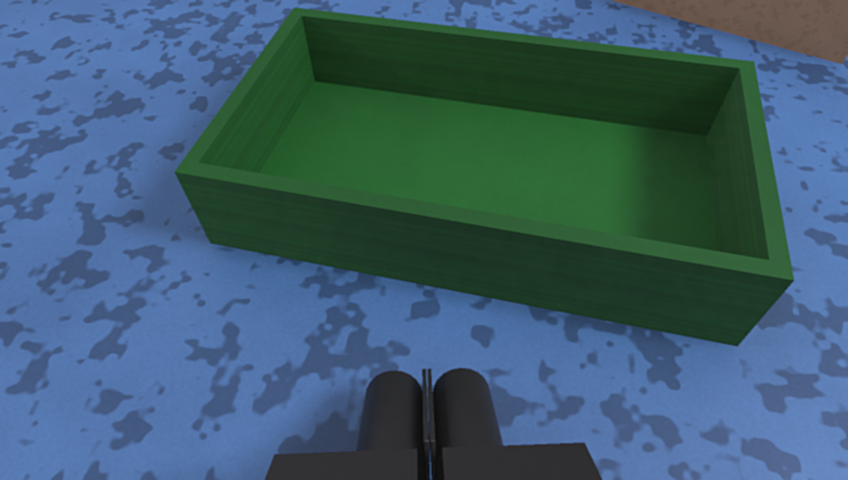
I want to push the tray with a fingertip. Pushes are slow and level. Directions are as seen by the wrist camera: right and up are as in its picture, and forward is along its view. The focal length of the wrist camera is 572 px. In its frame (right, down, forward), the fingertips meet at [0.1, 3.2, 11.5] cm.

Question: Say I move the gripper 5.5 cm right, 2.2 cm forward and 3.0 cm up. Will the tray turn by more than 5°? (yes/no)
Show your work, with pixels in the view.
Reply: The push goes from [427, 397] to [656, 247].
In the view, it goes mostly right.
The center of mass is at [482, 163].
The push's line passes below the center of mass.
Pushing right, below the center of mass, turns it counterclockwise.
Answer: yes
